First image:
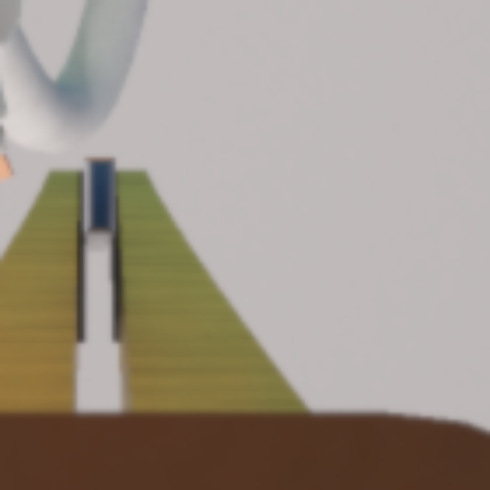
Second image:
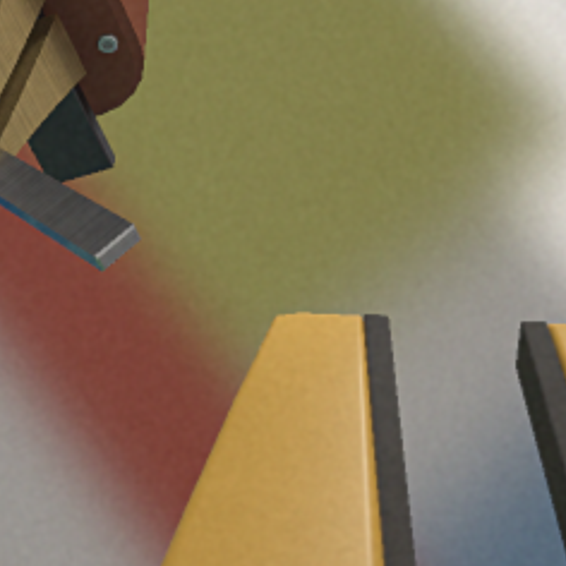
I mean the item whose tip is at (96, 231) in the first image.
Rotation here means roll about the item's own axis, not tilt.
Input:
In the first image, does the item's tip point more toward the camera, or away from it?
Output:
Away
